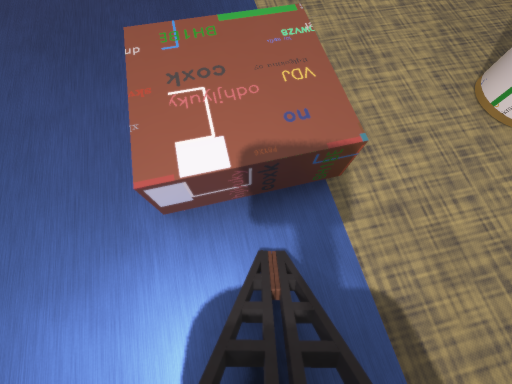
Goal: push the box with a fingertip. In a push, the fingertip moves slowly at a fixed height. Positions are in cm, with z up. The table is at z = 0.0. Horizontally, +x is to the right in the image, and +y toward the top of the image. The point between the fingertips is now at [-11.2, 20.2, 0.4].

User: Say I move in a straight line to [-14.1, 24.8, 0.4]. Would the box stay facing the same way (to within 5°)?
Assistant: No.

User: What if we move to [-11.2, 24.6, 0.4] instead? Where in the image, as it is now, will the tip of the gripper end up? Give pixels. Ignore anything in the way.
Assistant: [269, 175]
